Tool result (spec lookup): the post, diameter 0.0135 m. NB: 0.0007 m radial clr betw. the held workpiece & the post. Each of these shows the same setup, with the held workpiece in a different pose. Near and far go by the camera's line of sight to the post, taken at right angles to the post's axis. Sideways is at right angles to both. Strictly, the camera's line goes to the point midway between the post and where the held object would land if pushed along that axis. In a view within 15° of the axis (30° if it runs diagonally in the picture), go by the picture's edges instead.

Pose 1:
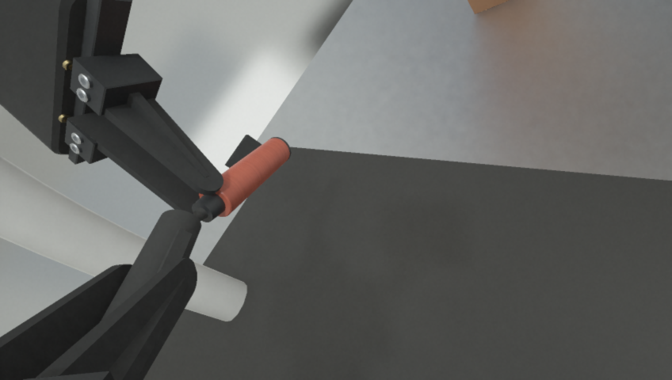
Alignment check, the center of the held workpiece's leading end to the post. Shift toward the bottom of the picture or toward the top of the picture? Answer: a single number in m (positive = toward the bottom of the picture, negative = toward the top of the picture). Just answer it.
+0.0028

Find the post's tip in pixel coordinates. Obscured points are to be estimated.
[193, 220]

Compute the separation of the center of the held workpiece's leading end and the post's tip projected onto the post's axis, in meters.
0.0048 m

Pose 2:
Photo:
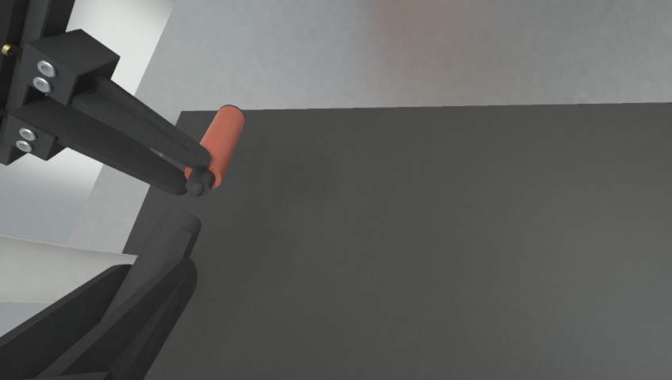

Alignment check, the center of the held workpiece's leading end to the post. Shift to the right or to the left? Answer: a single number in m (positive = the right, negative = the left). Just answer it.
0.0000

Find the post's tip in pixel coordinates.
[194, 195]

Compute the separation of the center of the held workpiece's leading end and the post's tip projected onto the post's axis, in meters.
0.0184 m

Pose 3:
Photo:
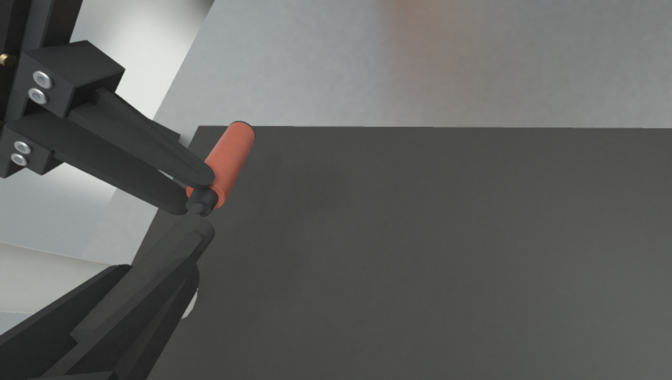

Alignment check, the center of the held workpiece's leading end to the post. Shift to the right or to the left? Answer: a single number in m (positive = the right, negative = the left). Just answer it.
-0.0038

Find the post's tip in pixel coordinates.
[193, 217]

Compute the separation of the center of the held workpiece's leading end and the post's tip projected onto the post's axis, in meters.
0.0034 m

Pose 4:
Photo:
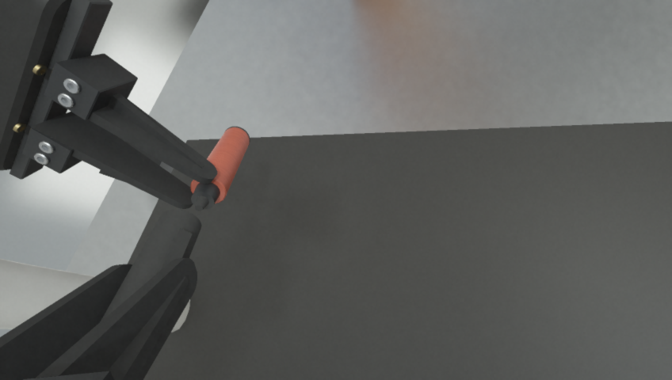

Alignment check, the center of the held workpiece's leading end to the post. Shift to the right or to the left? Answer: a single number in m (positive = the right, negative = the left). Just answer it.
+0.0038

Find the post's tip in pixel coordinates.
[198, 208]

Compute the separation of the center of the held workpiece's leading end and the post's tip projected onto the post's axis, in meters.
0.0178 m

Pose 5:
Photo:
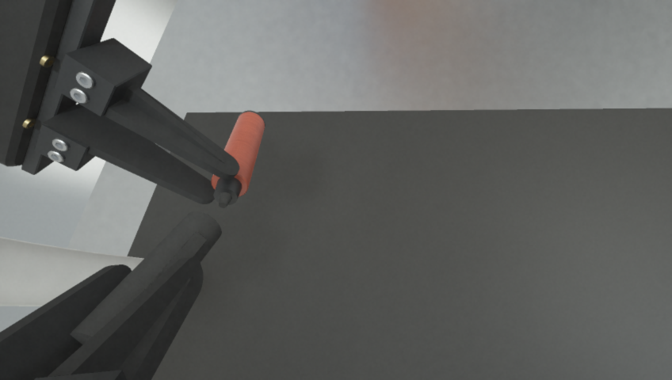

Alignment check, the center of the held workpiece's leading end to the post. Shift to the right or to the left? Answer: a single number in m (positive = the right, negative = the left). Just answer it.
+0.0047

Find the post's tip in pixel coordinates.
[222, 205]

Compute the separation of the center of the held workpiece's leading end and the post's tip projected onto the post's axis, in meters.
0.0141 m

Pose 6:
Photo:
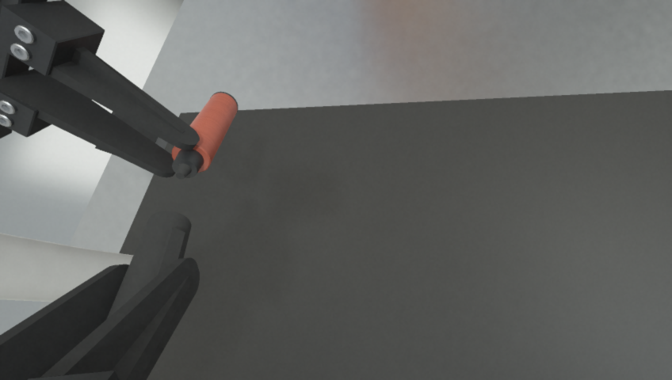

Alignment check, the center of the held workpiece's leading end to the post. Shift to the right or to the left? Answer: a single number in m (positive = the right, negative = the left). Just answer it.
-0.0068

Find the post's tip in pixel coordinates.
[180, 176]

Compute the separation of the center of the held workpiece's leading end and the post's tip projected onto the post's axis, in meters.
0.0221 m

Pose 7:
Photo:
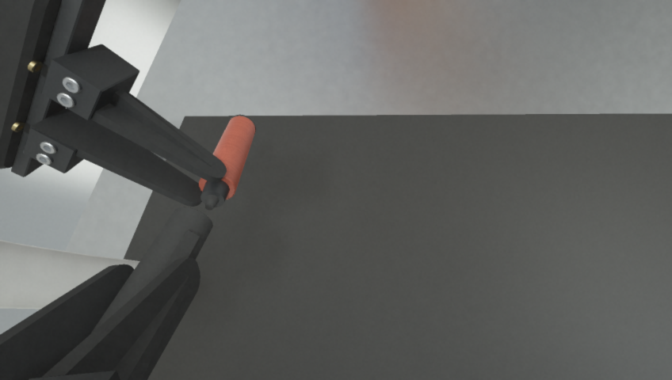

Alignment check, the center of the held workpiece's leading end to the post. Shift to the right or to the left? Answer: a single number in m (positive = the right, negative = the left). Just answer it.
+0.0043

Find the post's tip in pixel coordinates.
[209, 207]

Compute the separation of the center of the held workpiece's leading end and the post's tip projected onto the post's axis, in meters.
0.0153 m

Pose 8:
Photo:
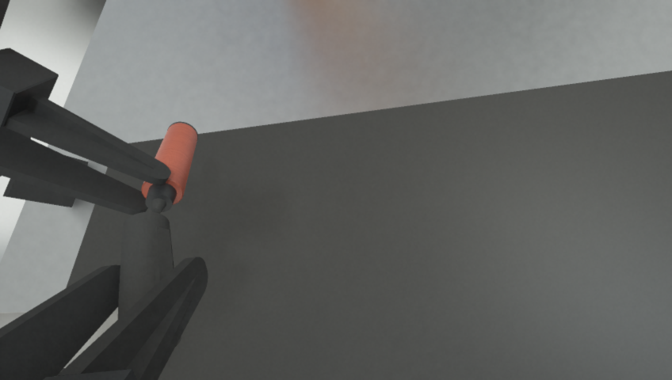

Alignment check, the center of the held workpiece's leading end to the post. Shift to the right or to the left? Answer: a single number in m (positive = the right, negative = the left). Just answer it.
+0.0017

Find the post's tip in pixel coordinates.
[156, 211]

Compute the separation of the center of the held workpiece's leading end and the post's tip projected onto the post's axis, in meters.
0.0132 m
